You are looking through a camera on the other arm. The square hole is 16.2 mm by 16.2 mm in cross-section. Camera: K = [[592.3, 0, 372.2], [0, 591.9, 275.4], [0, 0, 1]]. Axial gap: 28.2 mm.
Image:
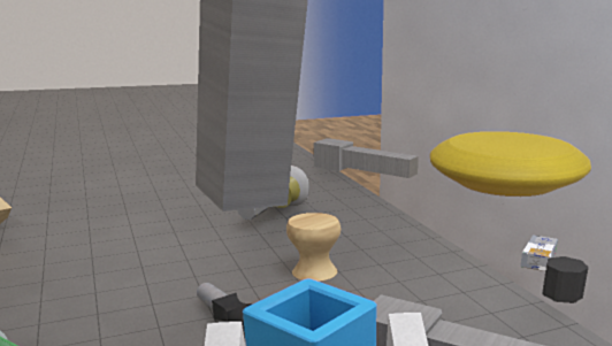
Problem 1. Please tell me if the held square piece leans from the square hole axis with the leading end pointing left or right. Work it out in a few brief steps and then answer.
Leading end at [241, 195]
30 mm back along its center line: [249, 59]
If it were straight, that would be at [229, 56]
The difference has a component of 19.8 px right
At about 4.92 px/mm, that's 19.8 / 4.92 = 4.0 mm
Its top leans asin(4.0 / 30) = 8° that way, so its leading end points left
Answer: Left

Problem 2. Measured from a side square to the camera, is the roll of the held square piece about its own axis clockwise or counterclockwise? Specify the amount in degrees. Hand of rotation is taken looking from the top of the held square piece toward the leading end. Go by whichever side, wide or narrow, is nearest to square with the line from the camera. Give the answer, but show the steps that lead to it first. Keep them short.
Across its leading end, its midline runs from [208, 197] to [271, 192]
Square to the camera, that would run from [206, 192] to [275, 198]
So it's rolled about 26° counterclockwise
Answer: Counterclockwise, 26°

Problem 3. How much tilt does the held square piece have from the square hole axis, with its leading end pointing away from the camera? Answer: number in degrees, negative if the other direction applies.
4

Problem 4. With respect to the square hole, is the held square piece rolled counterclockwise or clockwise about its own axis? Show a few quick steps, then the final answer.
Across its leading end, its midline runs from [208, 197] to [271, 192]
Matched to the square hole, that would run from [214, 201] to [266, 189]
So it's rolled about 17° clockwise
Answer: Clockwise

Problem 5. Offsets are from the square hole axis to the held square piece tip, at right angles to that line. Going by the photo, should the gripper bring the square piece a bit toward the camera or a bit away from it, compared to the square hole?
A bit toward the camera, 3.2 mm.

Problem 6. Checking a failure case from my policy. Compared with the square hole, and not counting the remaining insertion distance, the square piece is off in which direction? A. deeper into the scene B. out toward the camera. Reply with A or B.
A

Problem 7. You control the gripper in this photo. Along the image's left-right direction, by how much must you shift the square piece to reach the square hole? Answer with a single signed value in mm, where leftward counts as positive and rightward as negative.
-14.9 mm

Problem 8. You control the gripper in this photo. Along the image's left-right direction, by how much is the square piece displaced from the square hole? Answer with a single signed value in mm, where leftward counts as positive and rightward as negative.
+14.9 mm

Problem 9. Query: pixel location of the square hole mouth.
[310, 306]

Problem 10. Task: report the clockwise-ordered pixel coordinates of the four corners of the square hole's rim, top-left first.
[263, 308], [308, 286], [356, 303], [312, 329]

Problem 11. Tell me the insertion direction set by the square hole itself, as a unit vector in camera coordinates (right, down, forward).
[-0.02, 0.91, 0.42]

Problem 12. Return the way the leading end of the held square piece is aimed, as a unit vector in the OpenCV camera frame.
[-0.16, 0.87, 0.46]

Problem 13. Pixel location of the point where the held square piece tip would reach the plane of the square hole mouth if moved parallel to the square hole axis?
[249, 304]
